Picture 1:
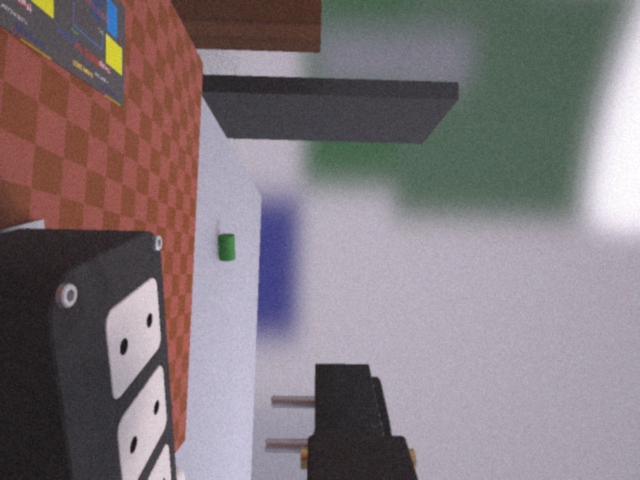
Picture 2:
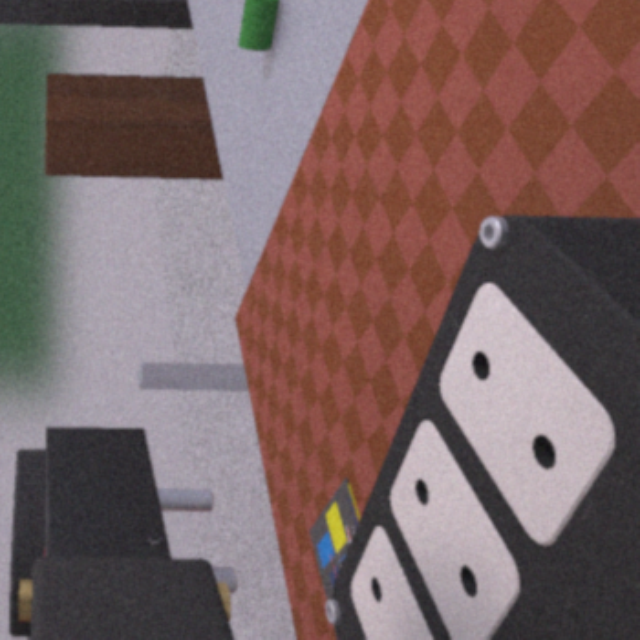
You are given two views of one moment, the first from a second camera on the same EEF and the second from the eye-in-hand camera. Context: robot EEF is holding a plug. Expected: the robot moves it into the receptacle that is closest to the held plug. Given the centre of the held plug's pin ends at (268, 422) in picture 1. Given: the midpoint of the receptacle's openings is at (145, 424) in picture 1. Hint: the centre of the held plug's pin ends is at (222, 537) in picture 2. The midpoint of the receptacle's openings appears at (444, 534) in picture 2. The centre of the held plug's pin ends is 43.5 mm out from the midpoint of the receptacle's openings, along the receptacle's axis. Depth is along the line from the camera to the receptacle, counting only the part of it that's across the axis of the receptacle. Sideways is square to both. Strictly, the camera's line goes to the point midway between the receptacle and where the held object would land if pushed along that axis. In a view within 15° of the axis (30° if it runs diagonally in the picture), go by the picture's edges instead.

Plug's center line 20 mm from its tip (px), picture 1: (324, 422)
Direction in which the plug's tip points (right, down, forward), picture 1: [-1.00, -0.02, -0.02]
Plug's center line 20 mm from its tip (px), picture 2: (121, 536)
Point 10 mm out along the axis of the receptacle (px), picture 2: (393, 533)
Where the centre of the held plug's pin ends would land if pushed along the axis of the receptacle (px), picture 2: (441, 540)
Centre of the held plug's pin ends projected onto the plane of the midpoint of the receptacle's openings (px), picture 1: (145, 420)

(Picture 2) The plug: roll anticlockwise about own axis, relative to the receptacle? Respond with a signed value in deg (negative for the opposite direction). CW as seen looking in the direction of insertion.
+9

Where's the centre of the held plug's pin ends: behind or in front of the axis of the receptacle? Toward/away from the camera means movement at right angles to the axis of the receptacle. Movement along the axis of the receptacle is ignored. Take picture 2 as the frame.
Behind

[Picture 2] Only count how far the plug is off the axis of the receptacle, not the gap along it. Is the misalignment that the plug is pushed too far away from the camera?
Yes

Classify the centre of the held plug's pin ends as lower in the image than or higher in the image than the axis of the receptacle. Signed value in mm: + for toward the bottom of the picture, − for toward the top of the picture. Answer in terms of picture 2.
+1.2
